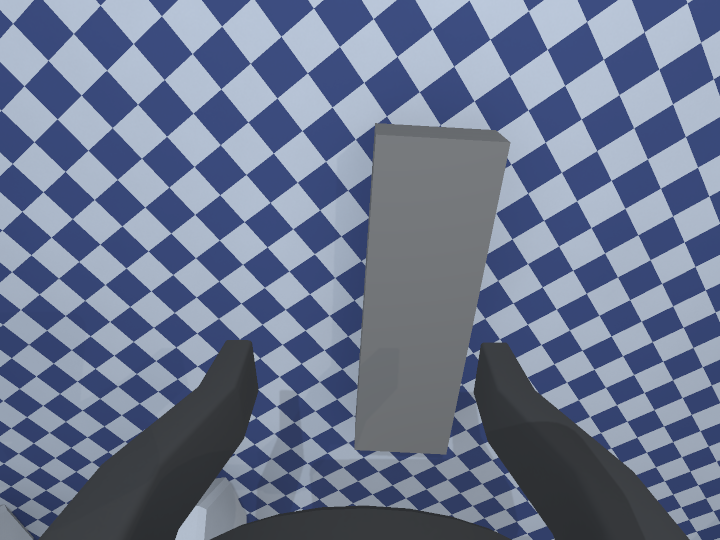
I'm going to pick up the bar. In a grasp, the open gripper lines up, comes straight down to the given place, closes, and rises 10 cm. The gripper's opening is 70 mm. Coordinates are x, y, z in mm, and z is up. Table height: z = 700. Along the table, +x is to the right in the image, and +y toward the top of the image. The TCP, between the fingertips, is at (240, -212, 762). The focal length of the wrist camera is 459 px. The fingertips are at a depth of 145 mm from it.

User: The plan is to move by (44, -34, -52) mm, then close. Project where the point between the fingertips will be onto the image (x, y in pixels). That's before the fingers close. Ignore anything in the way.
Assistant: (464, 351)

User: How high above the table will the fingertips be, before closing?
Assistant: 10 mm

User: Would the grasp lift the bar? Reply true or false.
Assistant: false

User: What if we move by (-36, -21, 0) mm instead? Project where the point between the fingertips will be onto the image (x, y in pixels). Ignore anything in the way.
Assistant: (260, 415)

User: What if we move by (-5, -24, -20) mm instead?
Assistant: (352, 382)

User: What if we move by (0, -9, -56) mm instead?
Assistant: (366, 299)
